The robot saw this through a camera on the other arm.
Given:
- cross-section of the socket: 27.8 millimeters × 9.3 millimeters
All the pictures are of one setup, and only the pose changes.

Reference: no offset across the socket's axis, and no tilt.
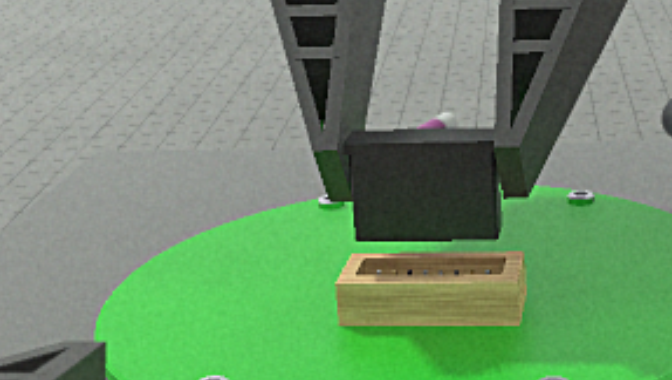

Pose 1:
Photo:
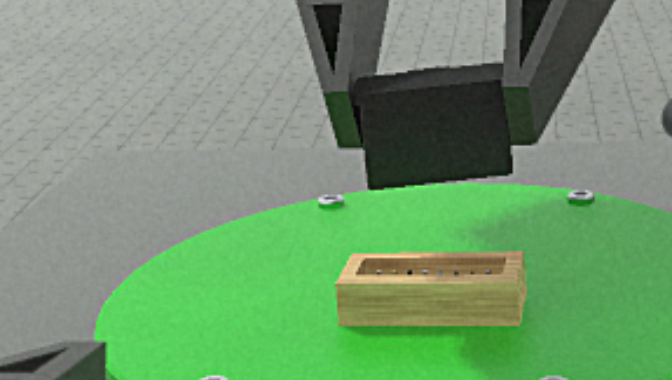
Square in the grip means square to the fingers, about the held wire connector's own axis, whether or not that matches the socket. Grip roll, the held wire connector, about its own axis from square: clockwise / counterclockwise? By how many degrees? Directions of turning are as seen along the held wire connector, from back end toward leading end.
counterclockwise, 13°
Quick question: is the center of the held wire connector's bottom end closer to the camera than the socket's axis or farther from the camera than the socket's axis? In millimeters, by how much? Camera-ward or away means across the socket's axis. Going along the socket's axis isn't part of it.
closer, 0.4 mm
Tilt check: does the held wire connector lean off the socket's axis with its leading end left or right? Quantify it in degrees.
right, 1°
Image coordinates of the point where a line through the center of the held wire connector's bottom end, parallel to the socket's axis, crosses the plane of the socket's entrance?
x=445, y=265

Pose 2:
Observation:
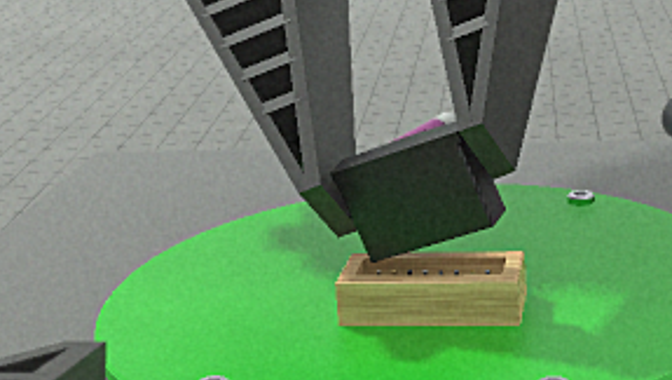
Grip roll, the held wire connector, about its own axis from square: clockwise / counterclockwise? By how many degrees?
clockwise, 12°
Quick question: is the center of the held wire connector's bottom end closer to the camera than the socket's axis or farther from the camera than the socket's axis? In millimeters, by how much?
farther, 1.0 mm
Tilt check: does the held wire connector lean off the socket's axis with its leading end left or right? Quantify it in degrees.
right, 20°
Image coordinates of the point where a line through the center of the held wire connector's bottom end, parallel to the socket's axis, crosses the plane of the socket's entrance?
x=440, y=263
